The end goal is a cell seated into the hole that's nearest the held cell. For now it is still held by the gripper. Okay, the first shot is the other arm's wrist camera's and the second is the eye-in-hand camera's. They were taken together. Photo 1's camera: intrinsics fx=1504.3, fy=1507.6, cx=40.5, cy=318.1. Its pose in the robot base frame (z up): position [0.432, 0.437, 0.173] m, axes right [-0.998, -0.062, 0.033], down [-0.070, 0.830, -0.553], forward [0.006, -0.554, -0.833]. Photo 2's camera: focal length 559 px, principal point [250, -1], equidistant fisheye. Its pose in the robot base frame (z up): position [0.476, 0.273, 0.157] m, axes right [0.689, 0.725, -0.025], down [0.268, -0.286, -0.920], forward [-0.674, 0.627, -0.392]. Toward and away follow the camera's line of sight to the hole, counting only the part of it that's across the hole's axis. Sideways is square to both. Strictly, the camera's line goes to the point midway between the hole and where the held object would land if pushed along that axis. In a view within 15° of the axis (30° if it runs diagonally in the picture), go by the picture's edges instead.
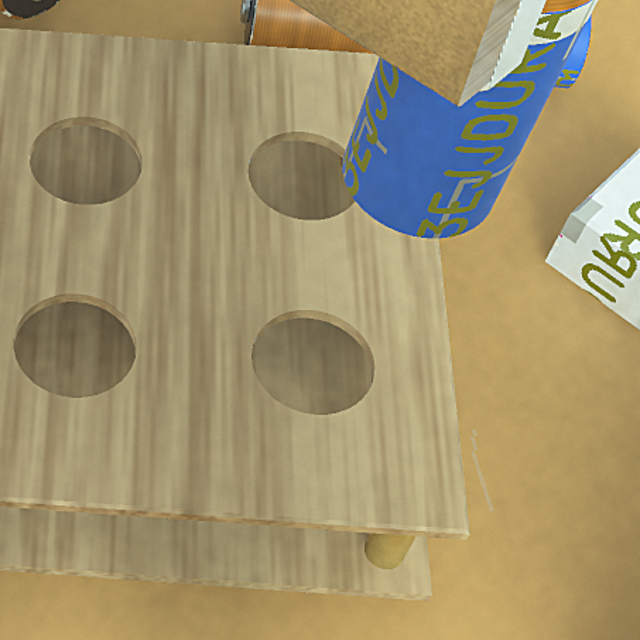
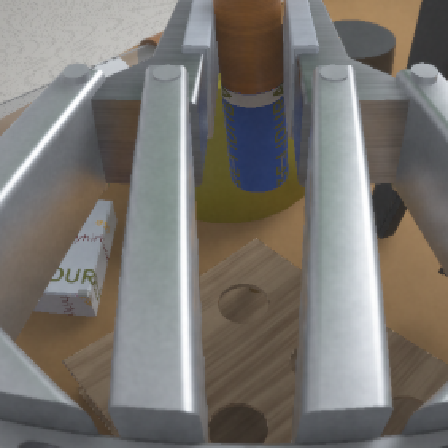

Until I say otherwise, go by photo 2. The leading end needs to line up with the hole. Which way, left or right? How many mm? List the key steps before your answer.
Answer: Leading end at [259, 174], hole at [243, 303]
Gap along the axis ≈ 45.3 mm
Pushed straight in, it lands at [261, 285]
Its miss has a component of 18.9 px right
Scale that way ≈ 3.41 px/mm
Offset = 18.9 / 3.41 = 5.5 mm
Answer: 5.5 mm left
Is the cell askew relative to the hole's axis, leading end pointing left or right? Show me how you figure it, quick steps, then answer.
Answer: Leading end at [259, 174]
30 mm back along its center line: [251, 69]
If it were straight, that would be at [257, 70]
The difference has a component of 5.3 px left
At about 4.55 px/mm, that's 5.3 / 4.55 = 1.2 mm
Its top leans asin(1.2 / 30) = 2° that way, so its leading end points right
Answer: right
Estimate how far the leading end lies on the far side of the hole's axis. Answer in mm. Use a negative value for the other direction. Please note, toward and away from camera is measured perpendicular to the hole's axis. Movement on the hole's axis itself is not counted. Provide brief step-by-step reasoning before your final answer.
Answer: Photo 2: leading end at [259, 174], hole at [243, 303]
Photo 1: leading end at [417, 179], hole at [313, 361]
Let g be the gap along the axis, d the offset away from photo 2's camera, and s the offset to the right in photo 2
s ≈ 5.5 mm
In photo 2 it looks 31.7 mm out along the axis: 0.59 g + 0.81 d - 0.02 s = 31.7
In photo 1 it looks 19.0 mm out along the axis: 0.56 g - 0.34 d - 0.76 s = 19.0
Solving: g = 45.2 mm, d = 6.3 mm
Answer: +6.3
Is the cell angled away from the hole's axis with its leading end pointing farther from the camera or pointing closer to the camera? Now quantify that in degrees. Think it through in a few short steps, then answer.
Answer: If it were straight, the cell would be seen about 49° from end-on
It's seen about 50° from end-on
Its top leans 50 - 49 = 1° farther from the camera, so its leading end points closer to the camera
Answer: 1 degree closer
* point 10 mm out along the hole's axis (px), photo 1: [329, 315]
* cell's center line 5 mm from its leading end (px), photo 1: [433, 144]
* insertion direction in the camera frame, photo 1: [-0.03, 0.55, 0.83]
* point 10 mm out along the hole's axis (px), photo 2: [242, 282]
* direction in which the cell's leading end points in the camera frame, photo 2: [0.06, 0.92, 0.38]
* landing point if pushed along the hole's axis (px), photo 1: [324, 422]
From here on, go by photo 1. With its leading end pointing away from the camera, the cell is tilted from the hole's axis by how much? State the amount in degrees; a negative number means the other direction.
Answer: -2
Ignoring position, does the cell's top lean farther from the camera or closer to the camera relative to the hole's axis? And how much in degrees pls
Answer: 2 degrees farther
